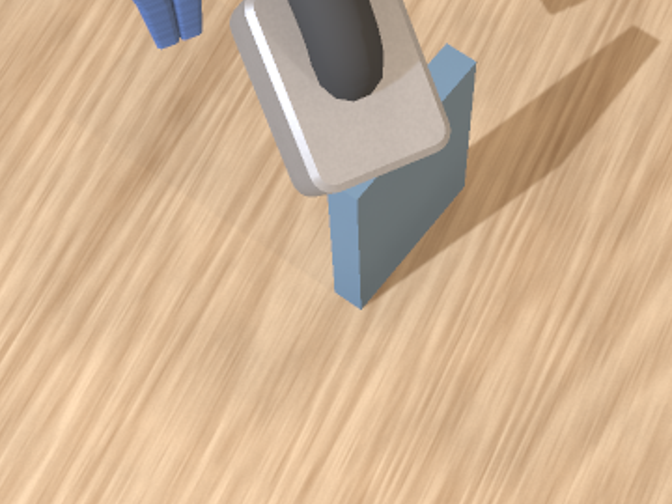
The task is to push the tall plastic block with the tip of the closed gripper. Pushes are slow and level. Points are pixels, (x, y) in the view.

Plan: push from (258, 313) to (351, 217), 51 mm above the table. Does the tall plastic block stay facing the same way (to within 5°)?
Yes
